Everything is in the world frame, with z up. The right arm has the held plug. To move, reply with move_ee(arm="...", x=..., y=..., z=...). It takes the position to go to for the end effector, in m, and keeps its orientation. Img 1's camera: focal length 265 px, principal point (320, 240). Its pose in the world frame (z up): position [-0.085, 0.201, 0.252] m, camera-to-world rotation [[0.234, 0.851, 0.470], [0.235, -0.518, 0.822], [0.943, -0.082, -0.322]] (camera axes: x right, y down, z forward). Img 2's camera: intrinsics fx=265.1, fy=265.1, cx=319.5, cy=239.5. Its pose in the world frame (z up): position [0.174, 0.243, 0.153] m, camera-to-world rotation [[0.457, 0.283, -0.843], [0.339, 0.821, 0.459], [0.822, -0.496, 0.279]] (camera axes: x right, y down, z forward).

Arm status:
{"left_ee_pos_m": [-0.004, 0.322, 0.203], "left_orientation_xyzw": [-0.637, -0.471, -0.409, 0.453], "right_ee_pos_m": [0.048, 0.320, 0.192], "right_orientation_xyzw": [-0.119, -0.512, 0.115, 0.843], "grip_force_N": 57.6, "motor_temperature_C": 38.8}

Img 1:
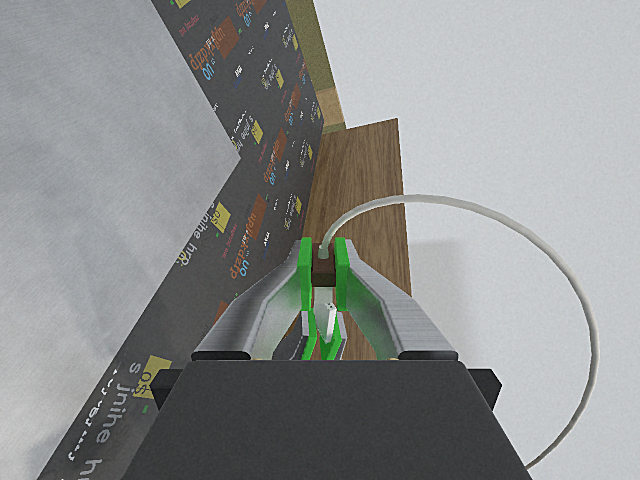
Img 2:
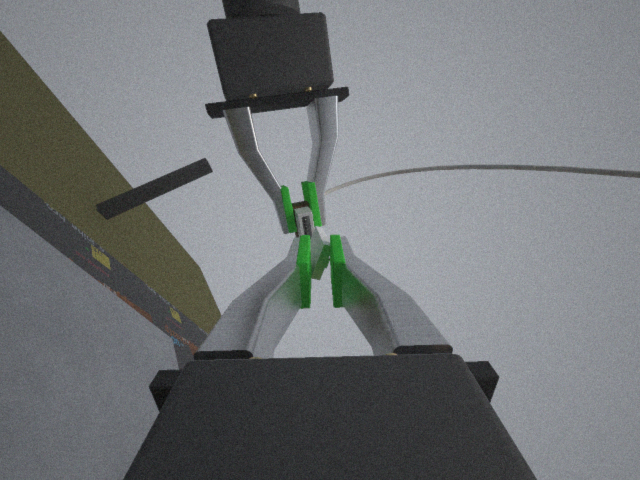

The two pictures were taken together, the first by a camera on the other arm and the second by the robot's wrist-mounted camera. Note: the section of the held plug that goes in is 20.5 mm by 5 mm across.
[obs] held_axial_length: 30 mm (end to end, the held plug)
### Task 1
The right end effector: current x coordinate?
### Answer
0.048 m
